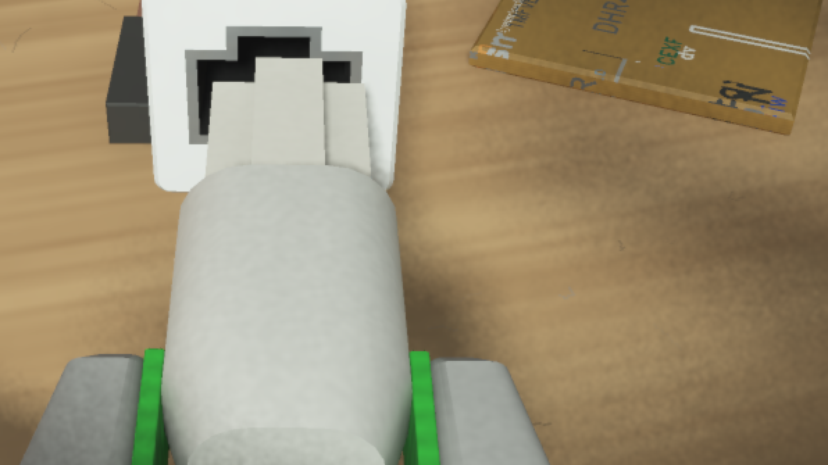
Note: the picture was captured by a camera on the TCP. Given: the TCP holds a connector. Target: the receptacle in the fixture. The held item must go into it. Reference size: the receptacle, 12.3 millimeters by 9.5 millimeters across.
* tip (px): (288, 116)
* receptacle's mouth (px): (273, 98)
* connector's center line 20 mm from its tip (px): (287, 287)
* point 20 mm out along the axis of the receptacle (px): (269, 256)
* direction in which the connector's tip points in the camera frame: [0.01, -0.65, 0.76]
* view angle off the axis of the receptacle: 33 deg
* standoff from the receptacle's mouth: 4.8 mm
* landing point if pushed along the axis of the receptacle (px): (288, 83)
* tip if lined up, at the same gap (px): (272, 132)
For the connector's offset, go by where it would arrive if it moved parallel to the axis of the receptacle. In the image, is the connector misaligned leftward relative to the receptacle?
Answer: No
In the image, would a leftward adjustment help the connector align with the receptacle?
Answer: Yes
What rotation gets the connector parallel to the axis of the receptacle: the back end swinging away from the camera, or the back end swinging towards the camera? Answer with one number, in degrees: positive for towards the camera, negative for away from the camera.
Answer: +1
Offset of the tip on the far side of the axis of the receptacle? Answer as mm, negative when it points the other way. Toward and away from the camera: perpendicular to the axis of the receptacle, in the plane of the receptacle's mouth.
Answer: -1.5
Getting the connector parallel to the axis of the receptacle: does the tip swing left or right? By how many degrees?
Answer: 0 deg
